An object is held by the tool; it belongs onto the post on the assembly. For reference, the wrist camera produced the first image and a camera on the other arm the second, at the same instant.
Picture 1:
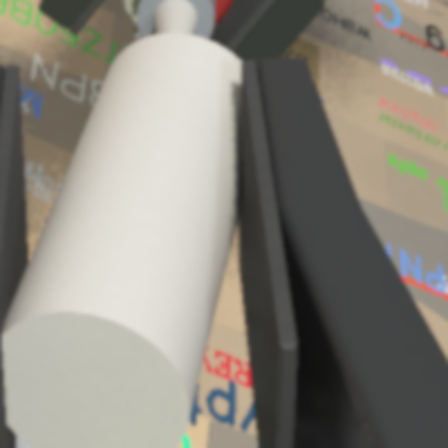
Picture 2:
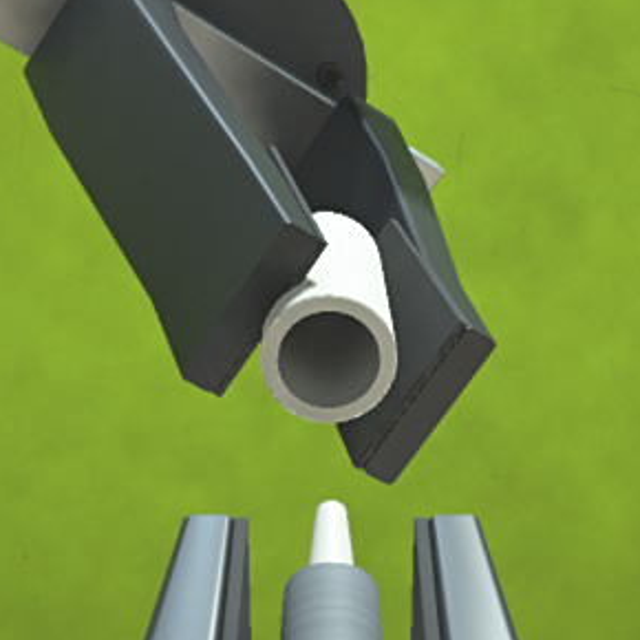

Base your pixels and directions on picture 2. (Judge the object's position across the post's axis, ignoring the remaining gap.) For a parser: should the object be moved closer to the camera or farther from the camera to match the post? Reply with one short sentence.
It should be moved farther from the camera.
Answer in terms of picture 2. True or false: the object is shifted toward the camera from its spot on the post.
True
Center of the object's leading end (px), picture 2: (328, 360)
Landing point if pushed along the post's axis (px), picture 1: (185, 34)
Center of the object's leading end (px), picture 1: (183, 100)
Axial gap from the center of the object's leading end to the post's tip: 22.4 mm
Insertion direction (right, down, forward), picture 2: [0.00, 0.58, -0.81]
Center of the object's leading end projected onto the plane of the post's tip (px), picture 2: (328, 499)
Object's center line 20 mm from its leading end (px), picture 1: (138, 237)
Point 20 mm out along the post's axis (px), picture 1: (171, 105)
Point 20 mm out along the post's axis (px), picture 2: (331, 385)
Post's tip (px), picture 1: (174, 45)
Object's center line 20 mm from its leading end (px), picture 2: (326, 306)
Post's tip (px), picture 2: (331, 512)
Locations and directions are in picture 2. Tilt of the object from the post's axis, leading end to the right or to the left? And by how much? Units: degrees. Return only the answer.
1° right
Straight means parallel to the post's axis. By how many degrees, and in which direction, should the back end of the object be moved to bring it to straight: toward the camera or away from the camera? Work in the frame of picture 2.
20°, toward the camera
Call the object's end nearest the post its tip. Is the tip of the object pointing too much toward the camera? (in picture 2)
Yes
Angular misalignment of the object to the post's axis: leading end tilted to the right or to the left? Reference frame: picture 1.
Right
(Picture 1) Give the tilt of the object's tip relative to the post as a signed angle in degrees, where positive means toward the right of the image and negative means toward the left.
+10°
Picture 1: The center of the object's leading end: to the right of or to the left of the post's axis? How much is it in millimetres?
1.2 mm right
